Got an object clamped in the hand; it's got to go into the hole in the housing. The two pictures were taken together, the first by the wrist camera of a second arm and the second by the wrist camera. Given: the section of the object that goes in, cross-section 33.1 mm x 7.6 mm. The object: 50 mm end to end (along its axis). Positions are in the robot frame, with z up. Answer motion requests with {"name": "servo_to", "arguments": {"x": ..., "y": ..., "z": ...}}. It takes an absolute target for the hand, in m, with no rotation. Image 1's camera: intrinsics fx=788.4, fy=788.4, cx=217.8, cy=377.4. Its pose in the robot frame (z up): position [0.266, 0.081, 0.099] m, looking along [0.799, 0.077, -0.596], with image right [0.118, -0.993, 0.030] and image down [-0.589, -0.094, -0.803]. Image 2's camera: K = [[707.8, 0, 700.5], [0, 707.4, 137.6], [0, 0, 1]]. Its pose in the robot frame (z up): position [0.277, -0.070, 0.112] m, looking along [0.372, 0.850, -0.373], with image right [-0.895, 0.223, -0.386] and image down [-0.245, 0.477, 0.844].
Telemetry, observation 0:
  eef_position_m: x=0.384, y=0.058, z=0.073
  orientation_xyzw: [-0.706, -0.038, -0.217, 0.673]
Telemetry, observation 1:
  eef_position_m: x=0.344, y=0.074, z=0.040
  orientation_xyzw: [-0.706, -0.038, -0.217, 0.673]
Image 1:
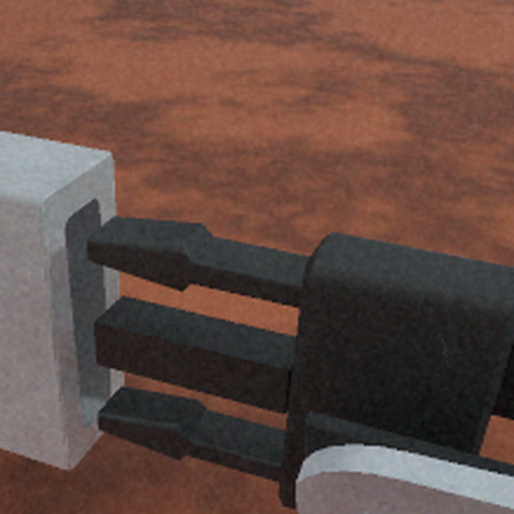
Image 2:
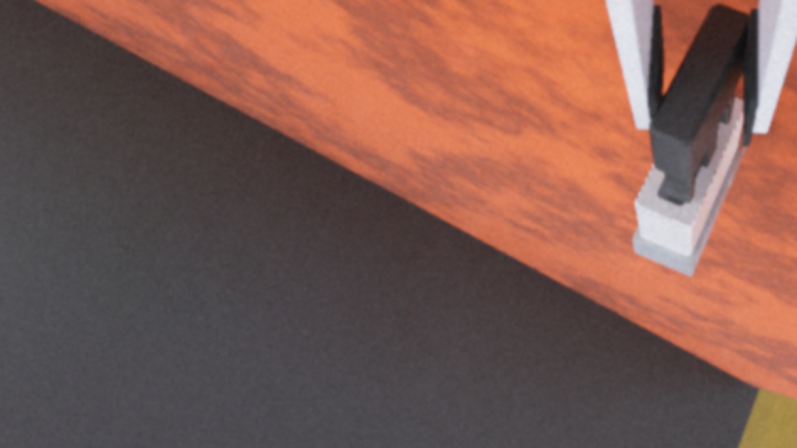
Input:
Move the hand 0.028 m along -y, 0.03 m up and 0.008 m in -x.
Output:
{"name": "servo_to", "arguments": {"x": 0.336, "y": 0.046, "z": 0.070}}
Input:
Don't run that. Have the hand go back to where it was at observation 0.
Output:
{"name": "servo_to", "arguments": {"x": 0.384, "y": 0.058, "z": 0.073}}
